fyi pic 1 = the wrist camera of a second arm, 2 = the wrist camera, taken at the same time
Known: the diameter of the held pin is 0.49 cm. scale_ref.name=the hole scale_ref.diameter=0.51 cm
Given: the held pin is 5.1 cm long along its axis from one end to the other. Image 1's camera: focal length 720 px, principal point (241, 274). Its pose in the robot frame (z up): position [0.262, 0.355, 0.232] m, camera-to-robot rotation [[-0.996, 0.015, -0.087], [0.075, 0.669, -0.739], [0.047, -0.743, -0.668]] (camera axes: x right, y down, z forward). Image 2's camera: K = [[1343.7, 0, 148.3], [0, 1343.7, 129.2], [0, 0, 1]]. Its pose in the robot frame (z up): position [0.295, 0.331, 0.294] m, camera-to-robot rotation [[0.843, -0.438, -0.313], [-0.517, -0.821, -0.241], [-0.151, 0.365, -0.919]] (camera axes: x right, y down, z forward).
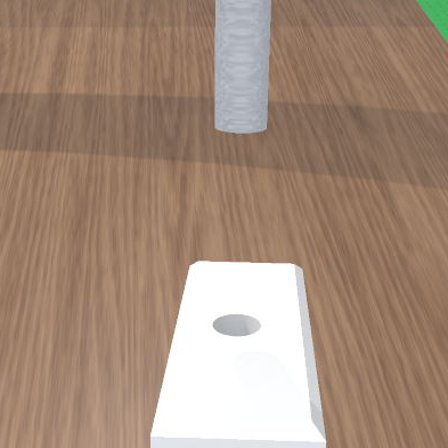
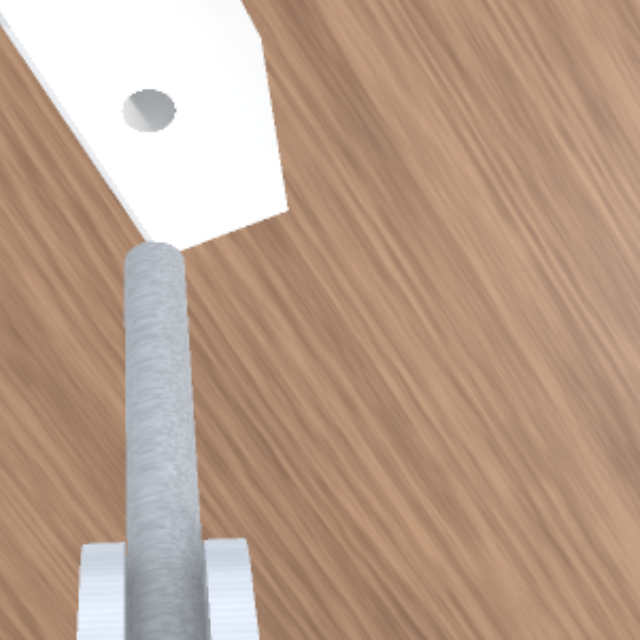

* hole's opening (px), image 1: (236, 324)
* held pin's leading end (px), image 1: (240, 127)
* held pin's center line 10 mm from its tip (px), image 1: (242, 13)
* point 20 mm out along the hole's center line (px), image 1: (240, 135)
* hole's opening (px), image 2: (148, 111)
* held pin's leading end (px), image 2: (154, 263)
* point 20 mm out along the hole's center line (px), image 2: (154, 257)
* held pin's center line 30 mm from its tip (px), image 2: (165, 587)
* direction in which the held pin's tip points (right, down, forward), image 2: [-0.02, -0.61, 0.79]
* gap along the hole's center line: 20.7 mm
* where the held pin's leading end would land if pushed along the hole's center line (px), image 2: (148, 111)
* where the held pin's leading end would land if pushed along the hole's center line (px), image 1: (236, 324)
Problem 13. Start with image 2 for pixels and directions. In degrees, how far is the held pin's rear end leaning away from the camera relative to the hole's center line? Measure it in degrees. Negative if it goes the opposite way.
0
